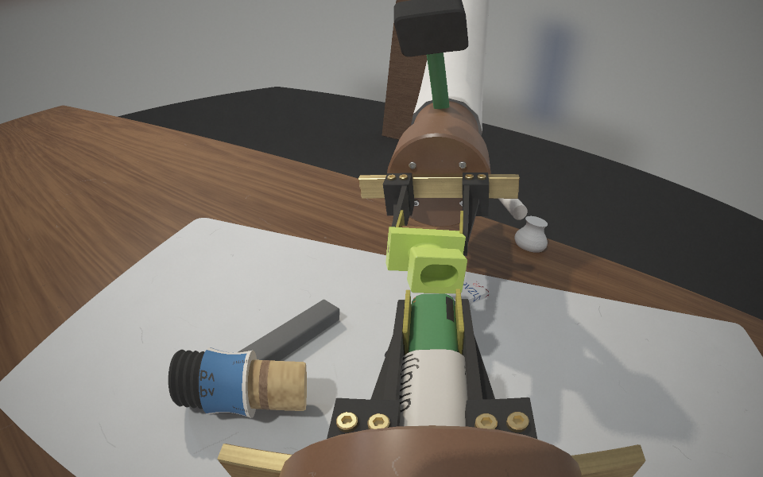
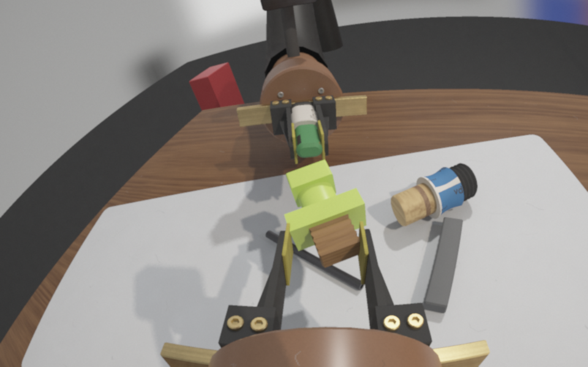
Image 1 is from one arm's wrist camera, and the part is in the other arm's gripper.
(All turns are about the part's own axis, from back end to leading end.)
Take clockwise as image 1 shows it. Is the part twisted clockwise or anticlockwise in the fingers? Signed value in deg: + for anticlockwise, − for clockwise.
-8

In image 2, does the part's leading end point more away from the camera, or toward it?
Away

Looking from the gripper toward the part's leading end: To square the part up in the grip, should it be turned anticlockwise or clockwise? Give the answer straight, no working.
Clockwise
